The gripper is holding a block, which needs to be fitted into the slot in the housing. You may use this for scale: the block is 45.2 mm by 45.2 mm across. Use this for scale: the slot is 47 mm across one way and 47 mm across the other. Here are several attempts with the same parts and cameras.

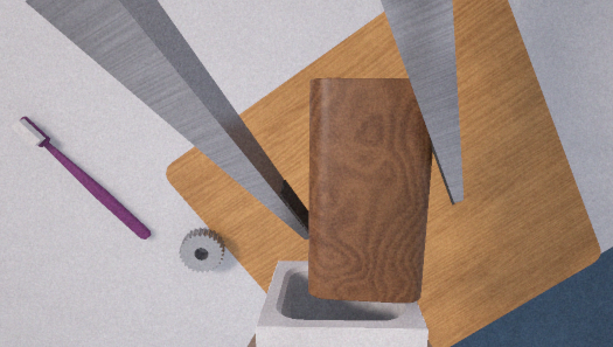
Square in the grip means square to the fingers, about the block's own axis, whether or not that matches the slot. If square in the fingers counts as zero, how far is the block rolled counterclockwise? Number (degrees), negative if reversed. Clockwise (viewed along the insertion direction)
+15
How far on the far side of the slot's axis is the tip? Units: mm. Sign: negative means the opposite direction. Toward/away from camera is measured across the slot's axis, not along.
+5.6
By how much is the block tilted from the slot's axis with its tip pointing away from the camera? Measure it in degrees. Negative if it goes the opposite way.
-3
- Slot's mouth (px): x=340, y=289

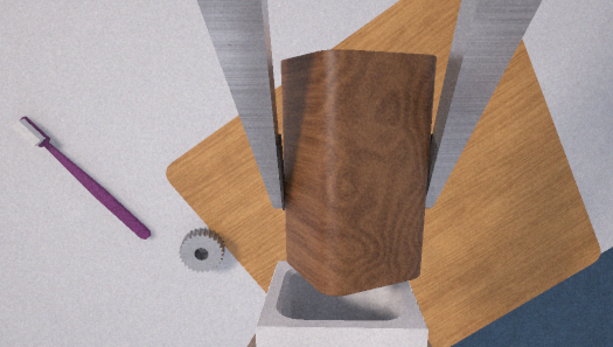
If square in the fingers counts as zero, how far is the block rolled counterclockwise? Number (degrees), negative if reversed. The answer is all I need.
+26
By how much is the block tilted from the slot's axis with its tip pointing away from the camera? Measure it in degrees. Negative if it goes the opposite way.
-1
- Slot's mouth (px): x=340, y=289

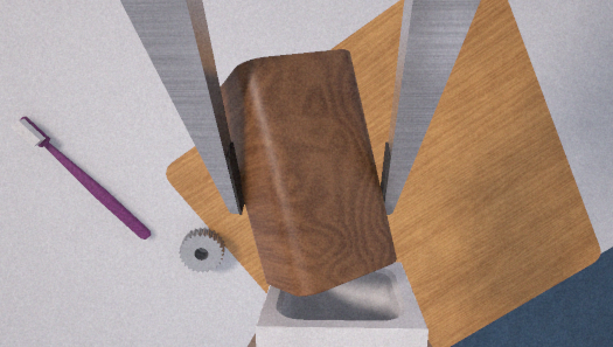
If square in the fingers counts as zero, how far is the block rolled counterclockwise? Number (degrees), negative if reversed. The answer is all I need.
+30
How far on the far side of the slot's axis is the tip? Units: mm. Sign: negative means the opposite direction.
-2.7
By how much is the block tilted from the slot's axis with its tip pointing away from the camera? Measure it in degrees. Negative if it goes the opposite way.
-9
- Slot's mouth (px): x=340, y=289

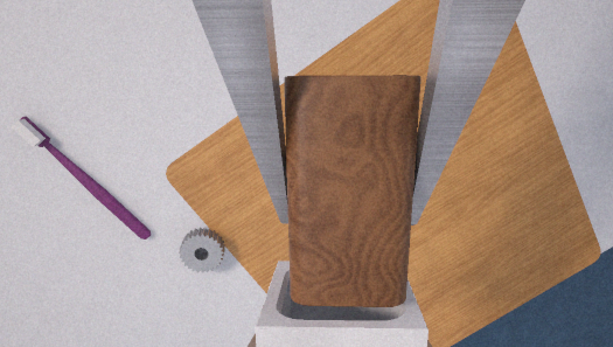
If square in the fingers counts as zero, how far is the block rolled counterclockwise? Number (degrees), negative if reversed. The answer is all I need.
0
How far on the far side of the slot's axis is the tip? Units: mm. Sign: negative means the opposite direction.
+0.3
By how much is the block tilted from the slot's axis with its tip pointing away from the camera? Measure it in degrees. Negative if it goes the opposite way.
0
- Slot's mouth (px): x=340, y=289

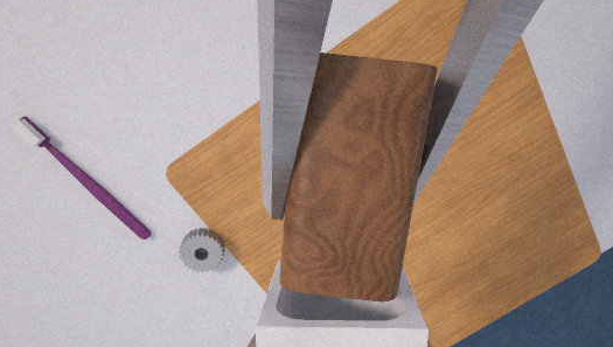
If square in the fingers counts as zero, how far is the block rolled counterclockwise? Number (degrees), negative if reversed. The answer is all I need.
-30
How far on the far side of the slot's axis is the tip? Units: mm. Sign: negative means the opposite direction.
-2.6
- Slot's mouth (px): x=340, y=289
